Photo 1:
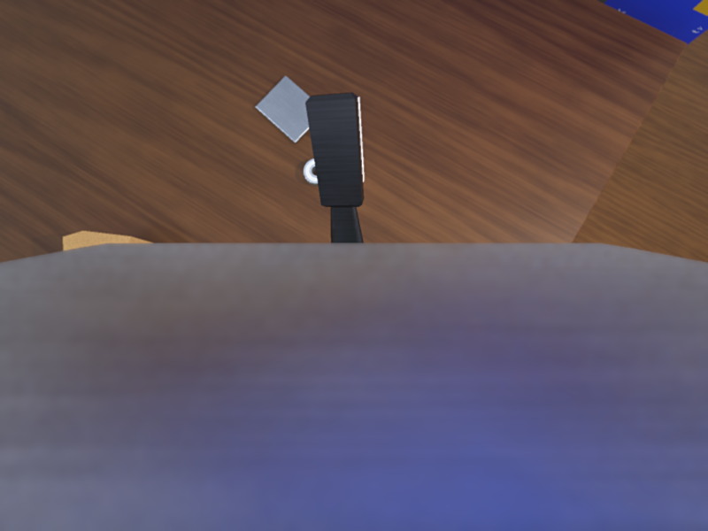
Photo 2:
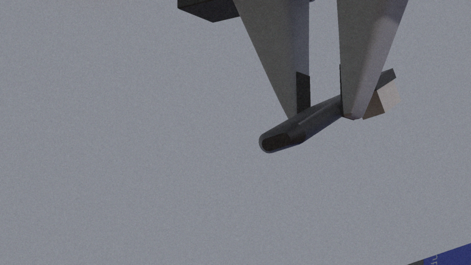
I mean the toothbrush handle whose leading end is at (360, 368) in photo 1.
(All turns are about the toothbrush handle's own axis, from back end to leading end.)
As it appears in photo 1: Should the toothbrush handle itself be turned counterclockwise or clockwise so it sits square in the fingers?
counterclockwise

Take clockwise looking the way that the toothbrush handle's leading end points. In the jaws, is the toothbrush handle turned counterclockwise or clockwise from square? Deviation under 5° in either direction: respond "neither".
clockwise

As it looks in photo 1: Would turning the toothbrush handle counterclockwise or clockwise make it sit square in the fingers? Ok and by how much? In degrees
9° counterclockwise
